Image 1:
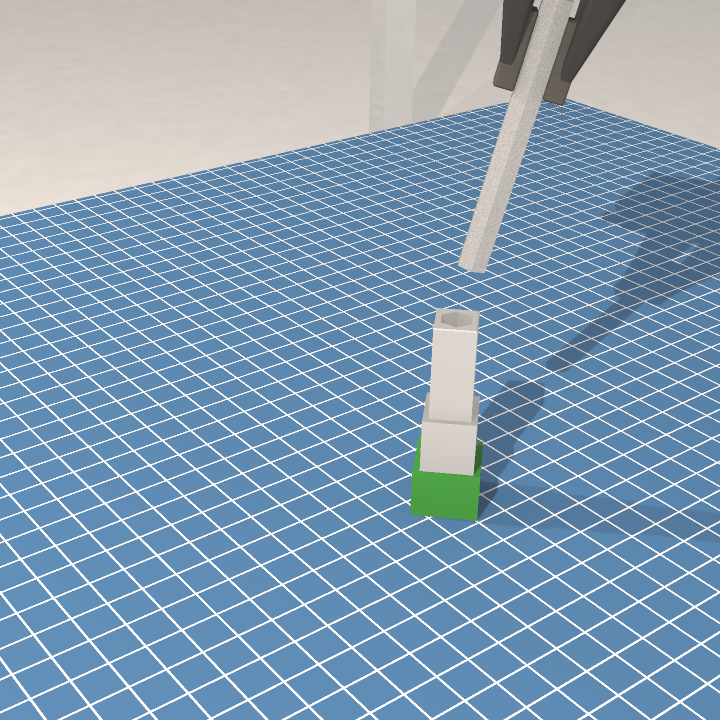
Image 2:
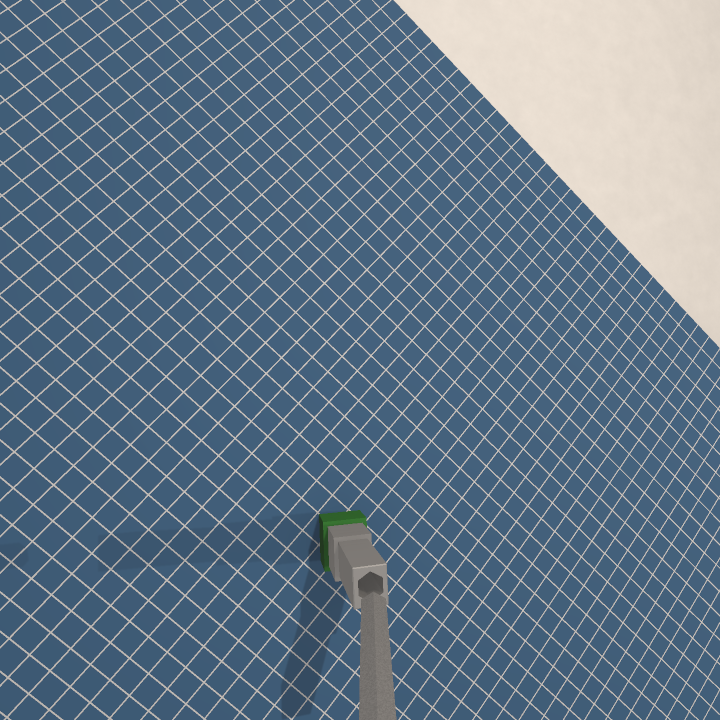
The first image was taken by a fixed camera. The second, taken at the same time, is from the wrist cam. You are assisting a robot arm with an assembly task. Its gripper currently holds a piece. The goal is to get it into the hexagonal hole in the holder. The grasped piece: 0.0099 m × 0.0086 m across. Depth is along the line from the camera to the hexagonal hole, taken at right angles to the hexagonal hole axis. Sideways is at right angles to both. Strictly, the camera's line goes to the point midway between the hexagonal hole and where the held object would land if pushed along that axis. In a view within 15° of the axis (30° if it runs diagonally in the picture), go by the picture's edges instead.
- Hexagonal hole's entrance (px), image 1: x=456, y=319
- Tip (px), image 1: x=471, y=266
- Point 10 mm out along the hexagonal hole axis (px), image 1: x=458, y=291
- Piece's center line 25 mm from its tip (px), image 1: x=495, y=192
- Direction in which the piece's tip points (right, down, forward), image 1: [-0.26, 0.88, 0.40]
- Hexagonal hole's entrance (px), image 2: x=370, y=586
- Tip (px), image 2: x=373, y=605
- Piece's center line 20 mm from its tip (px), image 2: x=375, y=643
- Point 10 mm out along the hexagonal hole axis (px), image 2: x=377, y=597
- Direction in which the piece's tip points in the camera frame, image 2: [0.01, 0.00, 1.00]
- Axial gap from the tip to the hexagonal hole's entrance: 19.4 mm
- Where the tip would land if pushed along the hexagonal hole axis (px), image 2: x=361, y=583
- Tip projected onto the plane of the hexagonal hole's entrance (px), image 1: x=467, y=322

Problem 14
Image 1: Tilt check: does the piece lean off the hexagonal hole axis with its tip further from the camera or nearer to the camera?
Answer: Nearer

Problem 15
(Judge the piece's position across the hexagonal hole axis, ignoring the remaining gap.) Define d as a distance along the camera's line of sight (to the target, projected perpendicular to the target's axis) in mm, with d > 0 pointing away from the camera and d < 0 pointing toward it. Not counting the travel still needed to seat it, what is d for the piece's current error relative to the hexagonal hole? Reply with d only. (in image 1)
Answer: -1.8

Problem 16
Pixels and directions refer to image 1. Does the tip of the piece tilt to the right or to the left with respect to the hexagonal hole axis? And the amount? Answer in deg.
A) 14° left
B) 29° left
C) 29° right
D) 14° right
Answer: A

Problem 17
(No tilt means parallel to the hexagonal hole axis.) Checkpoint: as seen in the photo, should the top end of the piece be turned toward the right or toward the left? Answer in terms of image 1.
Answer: left
